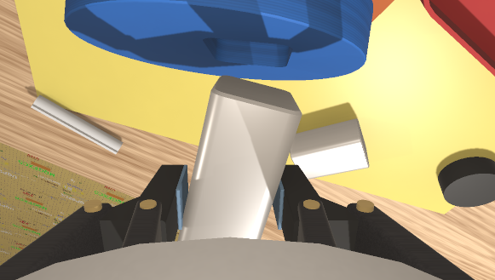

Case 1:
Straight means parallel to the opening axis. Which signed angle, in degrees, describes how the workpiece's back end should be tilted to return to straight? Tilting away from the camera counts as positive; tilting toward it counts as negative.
-16°
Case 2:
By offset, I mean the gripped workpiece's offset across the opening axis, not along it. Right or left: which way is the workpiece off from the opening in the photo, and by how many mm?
Right, 4 mm
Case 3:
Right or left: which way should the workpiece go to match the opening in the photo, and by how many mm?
Left, 4 mm
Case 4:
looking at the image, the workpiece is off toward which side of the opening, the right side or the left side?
the right side
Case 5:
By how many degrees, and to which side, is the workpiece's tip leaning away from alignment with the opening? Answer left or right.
8 degrees, right
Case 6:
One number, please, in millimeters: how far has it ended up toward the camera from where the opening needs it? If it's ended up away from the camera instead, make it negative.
+11 mm
